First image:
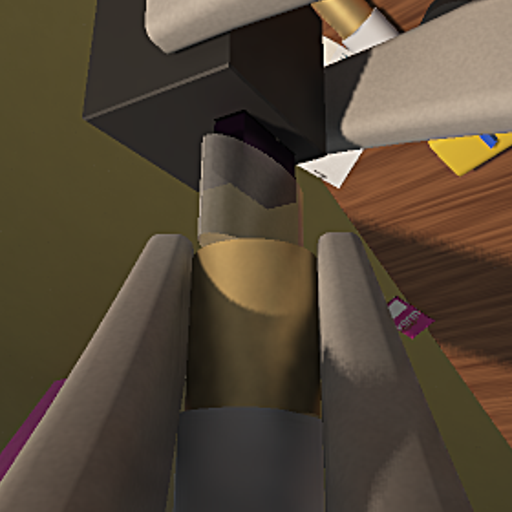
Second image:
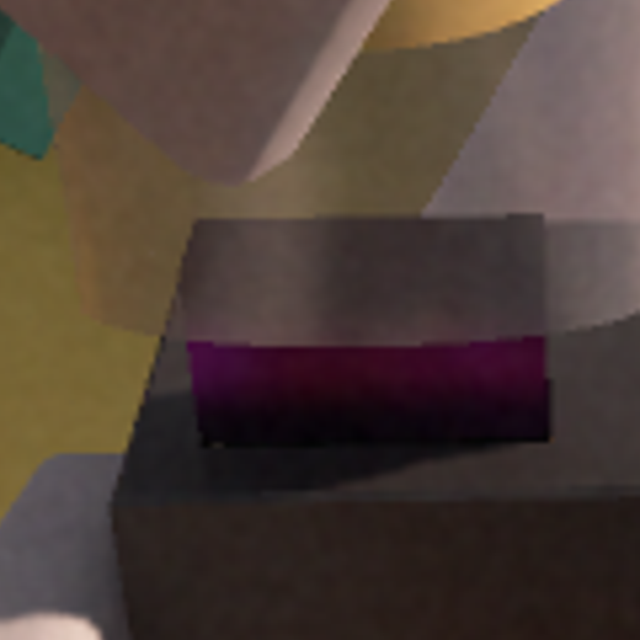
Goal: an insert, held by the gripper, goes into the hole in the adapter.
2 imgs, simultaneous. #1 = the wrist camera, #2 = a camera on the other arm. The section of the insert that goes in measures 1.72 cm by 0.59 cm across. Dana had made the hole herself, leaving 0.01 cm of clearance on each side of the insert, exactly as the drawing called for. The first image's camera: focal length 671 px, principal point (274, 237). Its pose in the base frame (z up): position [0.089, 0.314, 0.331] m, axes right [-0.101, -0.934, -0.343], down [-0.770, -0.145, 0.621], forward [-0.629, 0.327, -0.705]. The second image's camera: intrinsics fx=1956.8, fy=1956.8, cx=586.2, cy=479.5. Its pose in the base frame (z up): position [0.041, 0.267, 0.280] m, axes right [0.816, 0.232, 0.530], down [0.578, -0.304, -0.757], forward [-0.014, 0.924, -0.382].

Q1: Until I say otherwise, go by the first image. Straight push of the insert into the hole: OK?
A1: Yes. It's lined up and straight, so push it straight in.

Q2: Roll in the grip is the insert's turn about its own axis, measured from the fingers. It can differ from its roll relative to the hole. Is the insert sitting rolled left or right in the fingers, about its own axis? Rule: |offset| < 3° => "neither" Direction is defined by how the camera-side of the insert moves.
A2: left
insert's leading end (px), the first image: (256, 139)
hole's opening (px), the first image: (256, 138)
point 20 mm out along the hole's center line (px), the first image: (255, 245)
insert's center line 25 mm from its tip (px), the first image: (254, 275)
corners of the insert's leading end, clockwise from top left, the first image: (216, 121), (245, 112), (293, 155), (267, 162)
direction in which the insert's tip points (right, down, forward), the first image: [0.00, -0.93, 0.38]
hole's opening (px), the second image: (380, 413)
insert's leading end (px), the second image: (378, 410)
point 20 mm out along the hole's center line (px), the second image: (354, 33)
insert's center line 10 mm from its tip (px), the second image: (365, 231)
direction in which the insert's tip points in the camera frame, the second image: [0.00, 0.83, 0.55]
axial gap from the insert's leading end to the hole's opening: 0.2 mm
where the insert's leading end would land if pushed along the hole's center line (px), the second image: (378, 412)
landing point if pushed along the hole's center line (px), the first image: (256, 138)
